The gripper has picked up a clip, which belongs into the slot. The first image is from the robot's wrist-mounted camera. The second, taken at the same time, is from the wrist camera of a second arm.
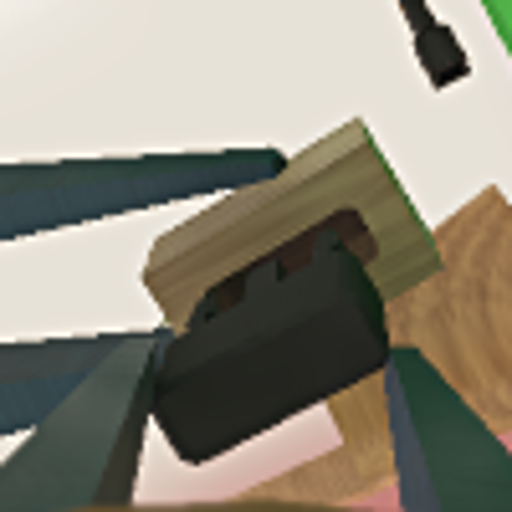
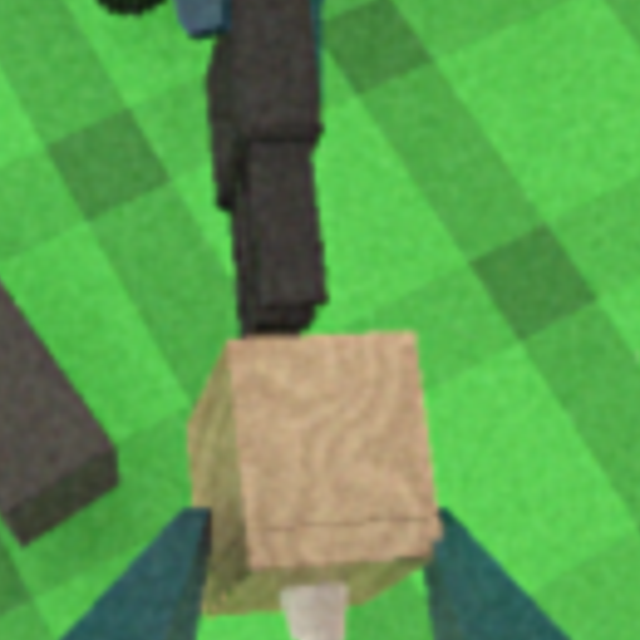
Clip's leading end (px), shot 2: (283, 329)
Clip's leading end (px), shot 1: (277, 288)
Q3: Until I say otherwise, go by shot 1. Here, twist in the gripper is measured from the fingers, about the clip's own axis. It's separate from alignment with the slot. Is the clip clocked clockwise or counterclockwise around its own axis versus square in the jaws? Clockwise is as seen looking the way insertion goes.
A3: Counterclockwise
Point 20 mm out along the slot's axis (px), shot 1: (292, 311)
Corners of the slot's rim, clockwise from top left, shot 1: (199, 292), (352, 201), (384, 254), (233, 344)
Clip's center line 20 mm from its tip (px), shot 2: (267, 179)
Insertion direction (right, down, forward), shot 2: [0.11, 0.95, -0.29]
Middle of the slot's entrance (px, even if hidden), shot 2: (290, 383)
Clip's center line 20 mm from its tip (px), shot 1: (273, 329)
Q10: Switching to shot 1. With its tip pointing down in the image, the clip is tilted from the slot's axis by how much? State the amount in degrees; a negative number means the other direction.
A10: -1
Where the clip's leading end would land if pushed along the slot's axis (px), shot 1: (277, 276)
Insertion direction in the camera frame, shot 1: [0.04, -0.20, 0.98]
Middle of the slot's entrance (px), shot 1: (292, 273)
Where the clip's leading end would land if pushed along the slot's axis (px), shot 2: (288, 378)
